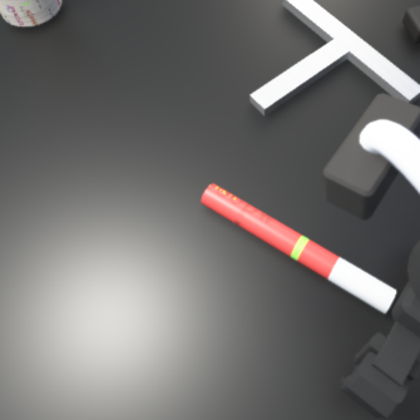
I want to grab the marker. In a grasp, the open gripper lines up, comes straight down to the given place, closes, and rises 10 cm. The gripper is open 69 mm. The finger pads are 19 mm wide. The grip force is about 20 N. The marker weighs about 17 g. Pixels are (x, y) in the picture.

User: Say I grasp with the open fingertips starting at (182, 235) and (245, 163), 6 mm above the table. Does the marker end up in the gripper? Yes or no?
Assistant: Yes
